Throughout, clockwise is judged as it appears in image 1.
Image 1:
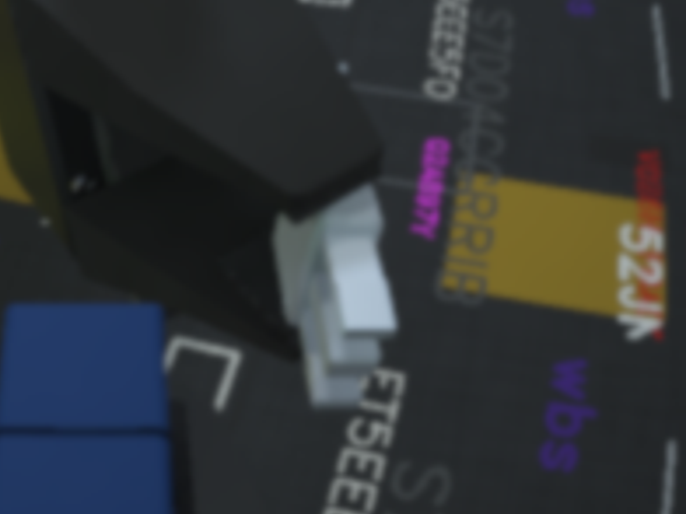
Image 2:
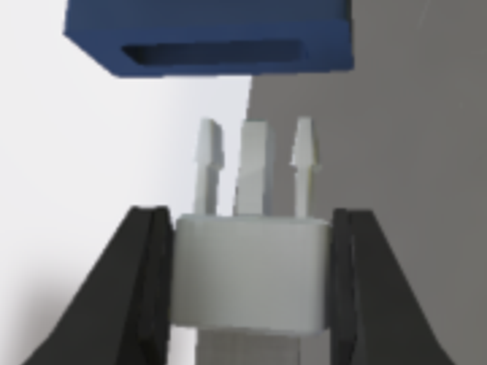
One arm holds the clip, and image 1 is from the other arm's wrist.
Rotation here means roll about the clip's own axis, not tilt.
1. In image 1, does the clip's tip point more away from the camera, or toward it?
Toward

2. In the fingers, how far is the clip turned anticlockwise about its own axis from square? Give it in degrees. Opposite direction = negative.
-12
